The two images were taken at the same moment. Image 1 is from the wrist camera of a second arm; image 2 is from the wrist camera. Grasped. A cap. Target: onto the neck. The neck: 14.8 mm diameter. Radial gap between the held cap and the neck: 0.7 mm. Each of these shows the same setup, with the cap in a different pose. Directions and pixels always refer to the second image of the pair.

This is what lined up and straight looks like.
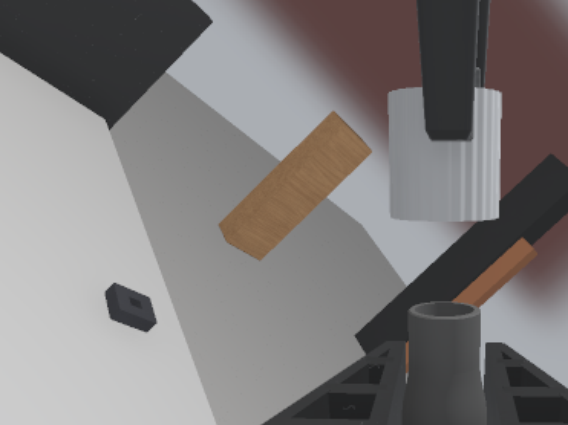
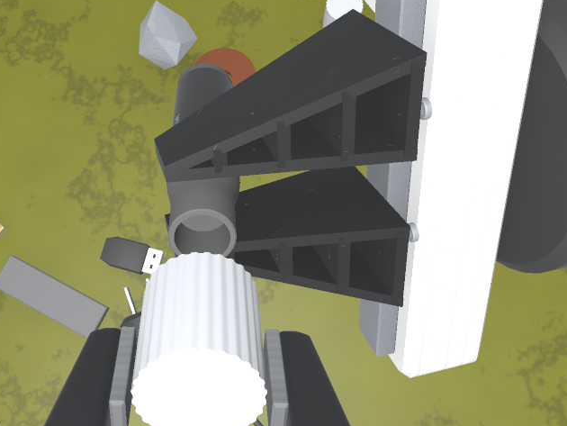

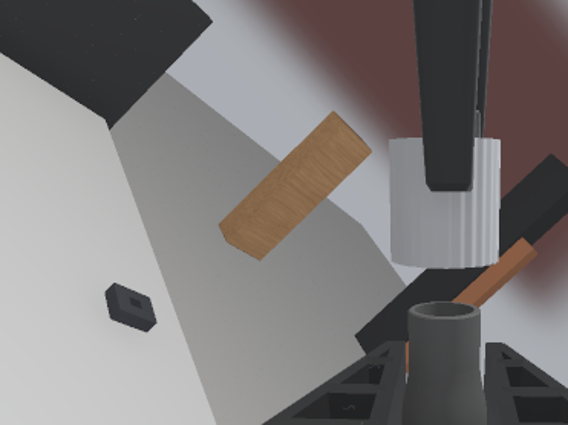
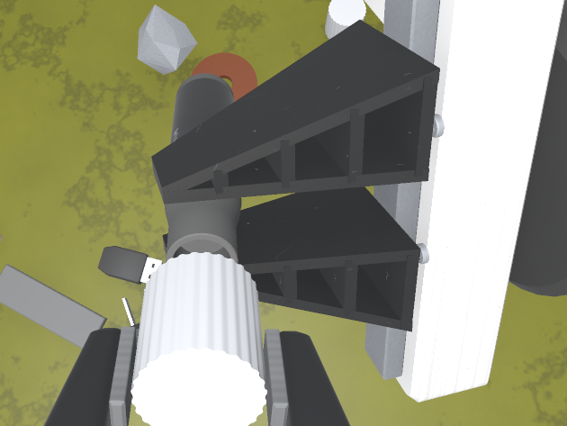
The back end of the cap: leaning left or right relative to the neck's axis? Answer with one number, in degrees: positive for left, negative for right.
0
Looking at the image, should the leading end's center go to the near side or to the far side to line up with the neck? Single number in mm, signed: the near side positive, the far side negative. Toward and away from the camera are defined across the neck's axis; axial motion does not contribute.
0.0
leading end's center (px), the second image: (201, 297)
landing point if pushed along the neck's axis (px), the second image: (201, 263)

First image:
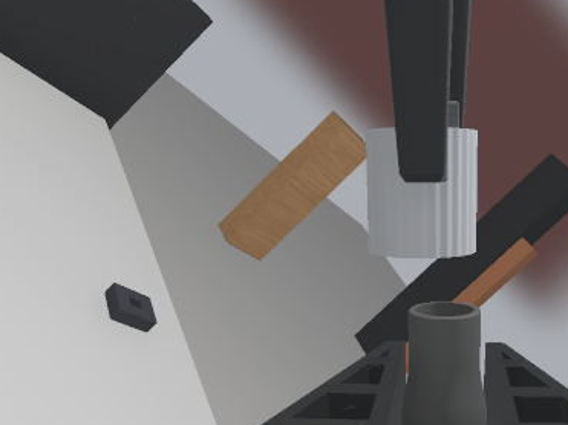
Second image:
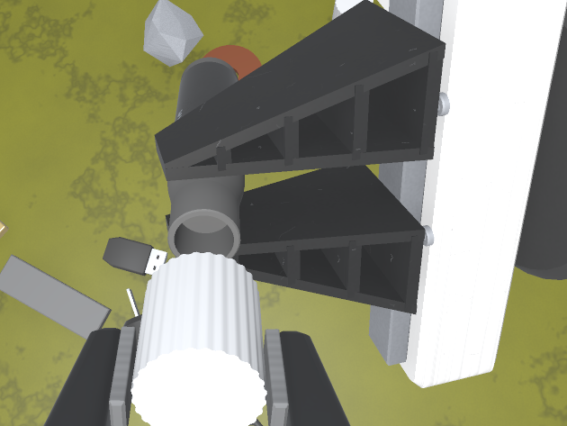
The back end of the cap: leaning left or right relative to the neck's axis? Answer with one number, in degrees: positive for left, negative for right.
0
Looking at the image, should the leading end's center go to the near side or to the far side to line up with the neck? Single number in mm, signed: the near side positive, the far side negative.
4.5
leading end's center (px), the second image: (202, 297)
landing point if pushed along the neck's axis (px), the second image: (203, 257)

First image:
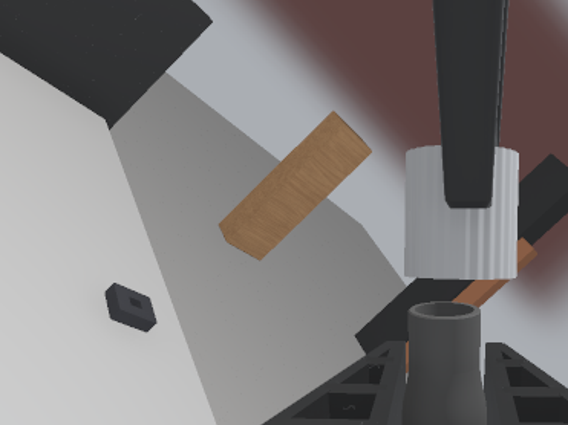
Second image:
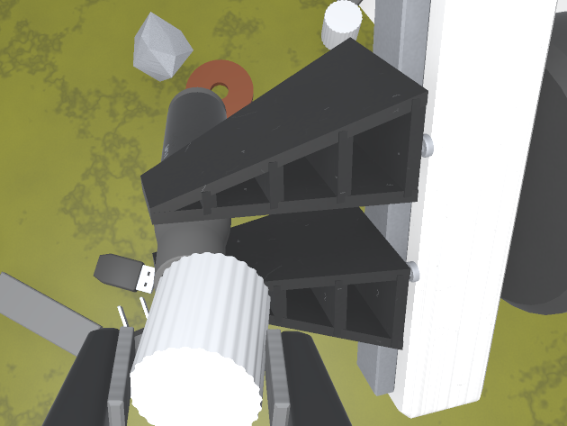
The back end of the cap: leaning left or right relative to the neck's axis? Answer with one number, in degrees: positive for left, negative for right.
8
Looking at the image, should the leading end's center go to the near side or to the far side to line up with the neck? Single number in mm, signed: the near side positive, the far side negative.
-3.5
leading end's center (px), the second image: (213, 297)
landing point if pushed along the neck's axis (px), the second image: (213, 271)

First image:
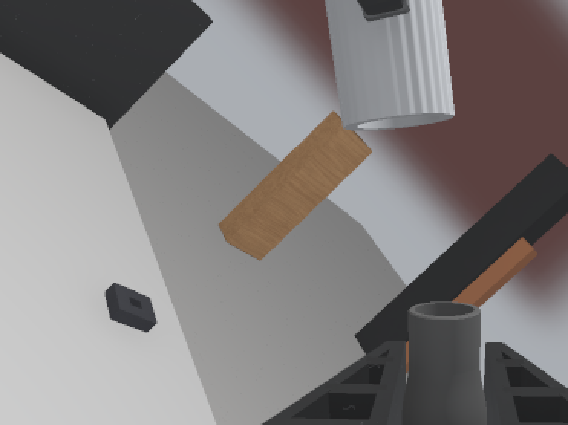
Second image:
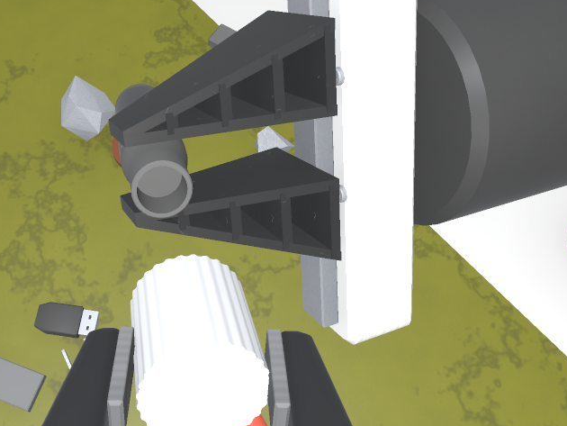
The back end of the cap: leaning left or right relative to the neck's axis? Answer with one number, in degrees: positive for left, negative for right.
2
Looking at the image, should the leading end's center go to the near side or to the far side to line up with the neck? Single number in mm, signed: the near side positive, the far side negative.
8.7
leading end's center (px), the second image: (187, 302)
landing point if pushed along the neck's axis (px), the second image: (167, 223)

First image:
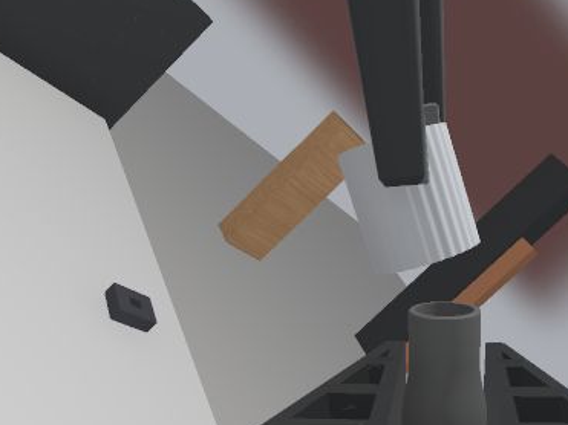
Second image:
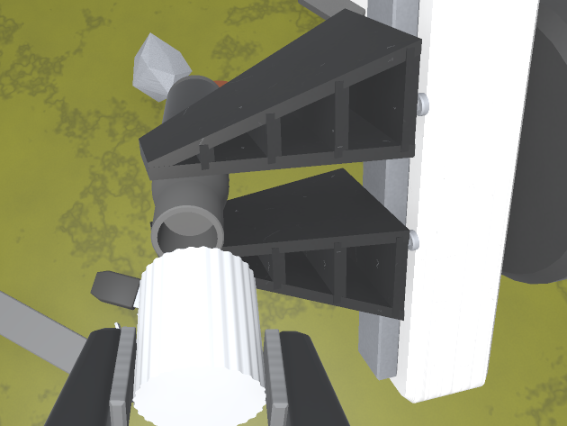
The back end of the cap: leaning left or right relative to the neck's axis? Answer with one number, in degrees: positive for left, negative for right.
-3
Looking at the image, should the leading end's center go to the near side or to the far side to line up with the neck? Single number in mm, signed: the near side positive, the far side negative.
3.1
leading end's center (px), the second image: (197, 284)
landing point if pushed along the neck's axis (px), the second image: (198, 251)
